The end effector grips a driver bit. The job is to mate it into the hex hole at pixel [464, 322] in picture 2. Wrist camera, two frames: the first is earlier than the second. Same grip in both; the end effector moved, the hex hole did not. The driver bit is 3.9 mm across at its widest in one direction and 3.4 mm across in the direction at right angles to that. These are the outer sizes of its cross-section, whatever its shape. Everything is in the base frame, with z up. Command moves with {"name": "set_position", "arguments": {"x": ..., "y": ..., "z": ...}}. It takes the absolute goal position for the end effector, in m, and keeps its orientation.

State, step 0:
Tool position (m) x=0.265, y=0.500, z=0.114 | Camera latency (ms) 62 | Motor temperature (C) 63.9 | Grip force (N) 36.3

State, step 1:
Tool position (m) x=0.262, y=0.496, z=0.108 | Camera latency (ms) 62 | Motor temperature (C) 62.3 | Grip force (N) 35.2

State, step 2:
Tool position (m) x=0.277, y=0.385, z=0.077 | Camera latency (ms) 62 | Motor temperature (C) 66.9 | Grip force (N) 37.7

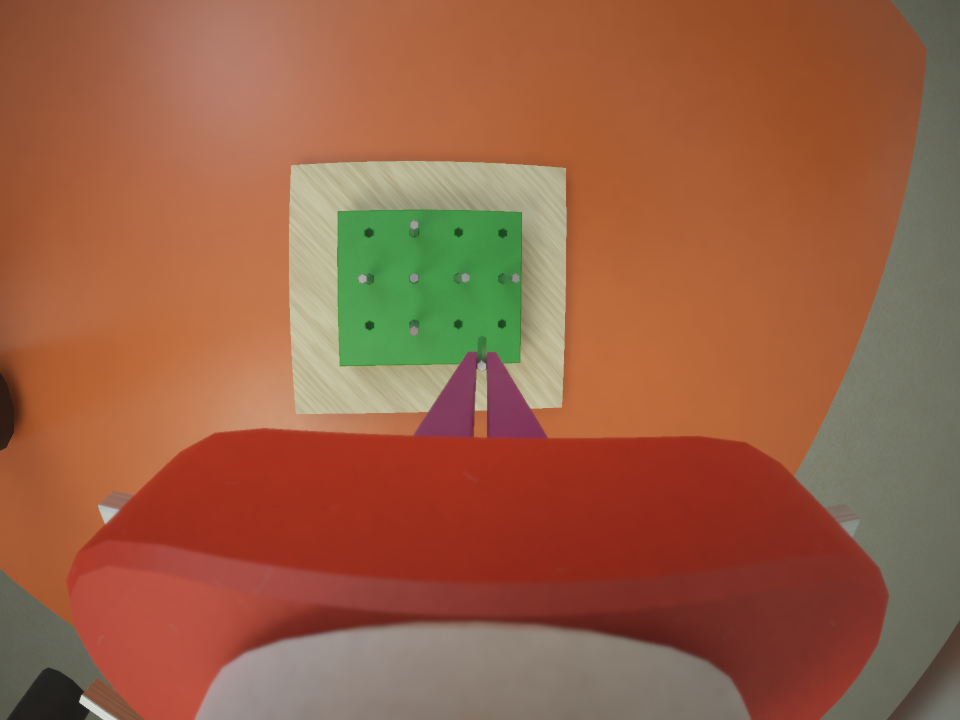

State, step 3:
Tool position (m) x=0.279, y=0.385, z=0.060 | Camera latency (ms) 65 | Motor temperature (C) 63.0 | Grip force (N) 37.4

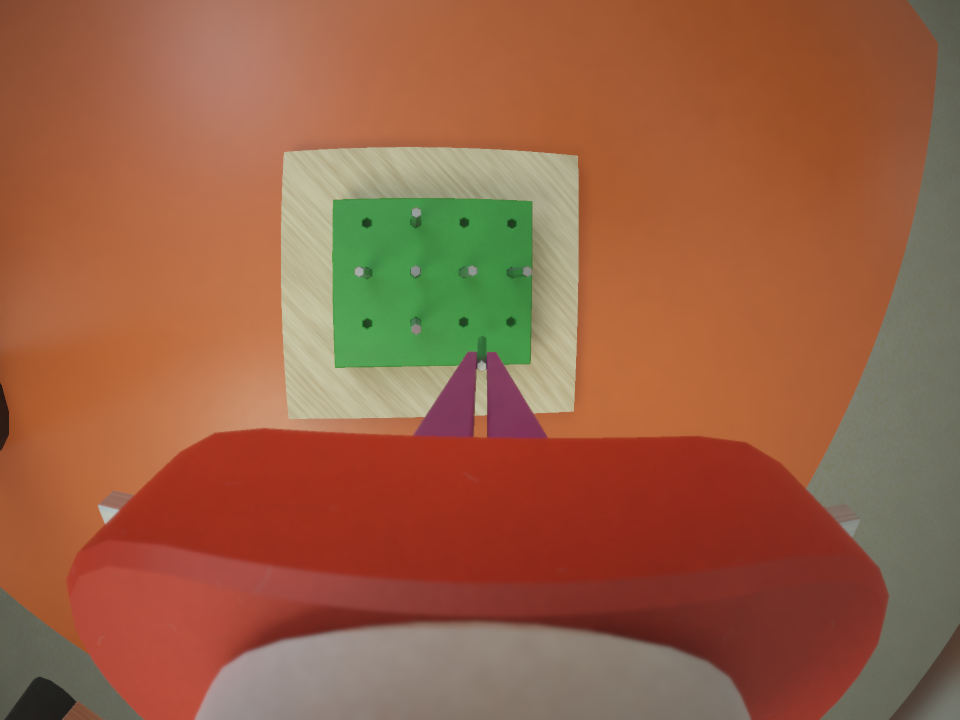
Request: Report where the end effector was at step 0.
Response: x=0.265, y=0.500, z=0.114
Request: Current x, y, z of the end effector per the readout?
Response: x=0.279, y=0.385, z=0.060
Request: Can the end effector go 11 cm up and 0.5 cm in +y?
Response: {"name": "set_position", "arguments": {"x": 0.279, "y": 0.390, "z": 0.170}}
